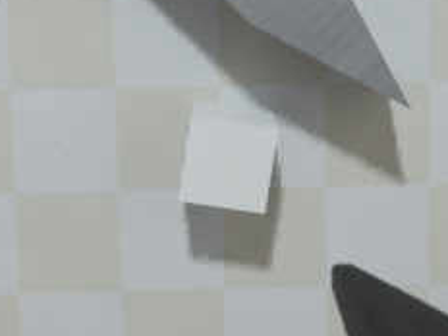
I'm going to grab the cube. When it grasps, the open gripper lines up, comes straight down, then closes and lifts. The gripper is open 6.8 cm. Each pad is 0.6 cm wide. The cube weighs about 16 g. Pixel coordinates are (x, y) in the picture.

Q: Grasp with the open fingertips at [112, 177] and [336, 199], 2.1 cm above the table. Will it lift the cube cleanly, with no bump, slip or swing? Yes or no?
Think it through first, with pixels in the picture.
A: Way in: clear.
The fingers overlap it by 0.5 cm from their tips.
Width at the pads: 2.5 cm
Once gripped, the pads press on it head-on.
Weight: about 16 g
Center of mass: [227, 154], 0.9 cm horizontally from the middle of where it's gripped
The pads can hold that.
Answer: Yes
